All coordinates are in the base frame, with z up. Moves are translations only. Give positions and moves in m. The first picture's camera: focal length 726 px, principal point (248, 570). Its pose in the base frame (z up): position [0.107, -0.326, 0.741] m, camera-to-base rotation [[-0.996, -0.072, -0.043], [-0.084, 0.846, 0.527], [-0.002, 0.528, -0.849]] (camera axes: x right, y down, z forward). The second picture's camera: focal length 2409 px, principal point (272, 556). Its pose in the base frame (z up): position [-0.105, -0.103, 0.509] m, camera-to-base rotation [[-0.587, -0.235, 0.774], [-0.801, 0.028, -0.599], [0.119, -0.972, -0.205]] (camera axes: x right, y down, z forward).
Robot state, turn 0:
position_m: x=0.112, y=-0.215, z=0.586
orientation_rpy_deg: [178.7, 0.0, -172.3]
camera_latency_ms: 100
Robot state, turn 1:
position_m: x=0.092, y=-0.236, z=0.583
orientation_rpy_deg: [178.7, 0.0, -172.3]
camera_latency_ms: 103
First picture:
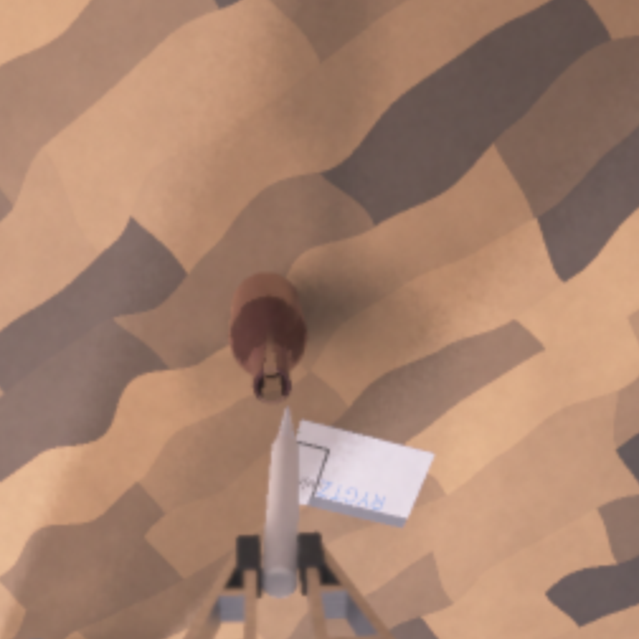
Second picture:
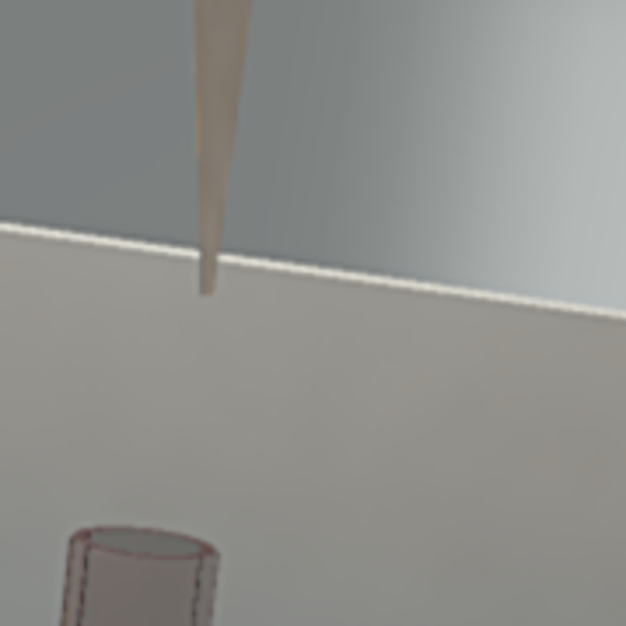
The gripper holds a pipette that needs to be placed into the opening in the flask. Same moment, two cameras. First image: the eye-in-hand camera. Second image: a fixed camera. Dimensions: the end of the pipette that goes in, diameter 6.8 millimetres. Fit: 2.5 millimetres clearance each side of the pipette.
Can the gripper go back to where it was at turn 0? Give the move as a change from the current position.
x=0.020, y=0.021, z=0.003
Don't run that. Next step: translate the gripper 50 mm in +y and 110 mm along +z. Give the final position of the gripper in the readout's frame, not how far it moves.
x=0.092, y=-0.186, z=0.693
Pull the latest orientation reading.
[178.7, 0.0, -172.3]
